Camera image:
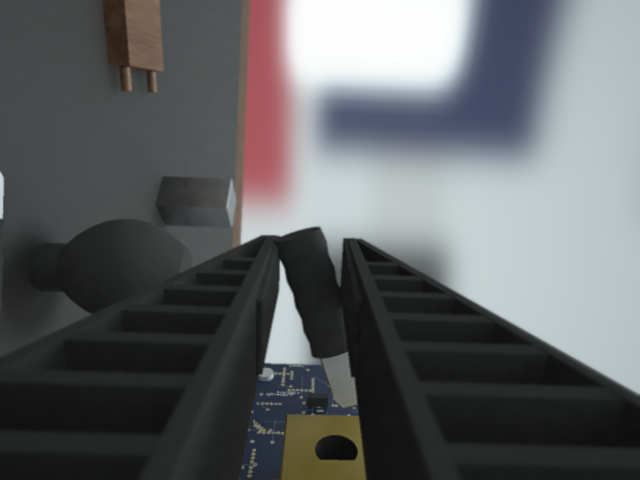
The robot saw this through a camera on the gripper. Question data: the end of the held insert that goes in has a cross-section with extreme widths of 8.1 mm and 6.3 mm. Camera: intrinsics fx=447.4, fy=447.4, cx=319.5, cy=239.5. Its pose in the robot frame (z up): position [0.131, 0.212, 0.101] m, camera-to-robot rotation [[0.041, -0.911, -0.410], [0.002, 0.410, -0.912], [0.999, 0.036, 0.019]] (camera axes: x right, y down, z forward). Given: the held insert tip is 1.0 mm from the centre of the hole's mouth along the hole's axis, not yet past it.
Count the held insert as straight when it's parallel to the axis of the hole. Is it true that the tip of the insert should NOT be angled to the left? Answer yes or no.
no
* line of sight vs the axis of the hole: 48°
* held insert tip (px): [351, 401]

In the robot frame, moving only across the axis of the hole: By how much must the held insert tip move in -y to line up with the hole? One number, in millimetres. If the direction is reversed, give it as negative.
-15
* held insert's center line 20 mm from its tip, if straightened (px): [356, 328]

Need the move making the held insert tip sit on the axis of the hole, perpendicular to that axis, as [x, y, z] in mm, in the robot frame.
[2.0, 15.0, -4.3]

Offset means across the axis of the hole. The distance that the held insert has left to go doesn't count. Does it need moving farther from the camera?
No.

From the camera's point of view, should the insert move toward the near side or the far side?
Toward the near side.

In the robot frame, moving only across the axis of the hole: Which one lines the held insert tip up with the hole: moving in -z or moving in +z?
-z
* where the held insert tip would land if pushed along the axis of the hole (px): [351, 405]
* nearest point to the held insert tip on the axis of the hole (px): [336, 446]

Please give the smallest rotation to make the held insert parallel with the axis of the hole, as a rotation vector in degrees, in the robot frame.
[-2, -18, 0]

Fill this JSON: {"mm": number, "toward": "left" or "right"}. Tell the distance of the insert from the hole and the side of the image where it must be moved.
{"mm": 3, "toward": "left"}

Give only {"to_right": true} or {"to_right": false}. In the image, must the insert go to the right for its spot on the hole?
{"to_right": false}
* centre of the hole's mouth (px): [336, 450]
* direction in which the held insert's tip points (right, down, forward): [0.28, 0.92, 0.27]
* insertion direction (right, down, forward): [-0.04, 0.96, 0.29]
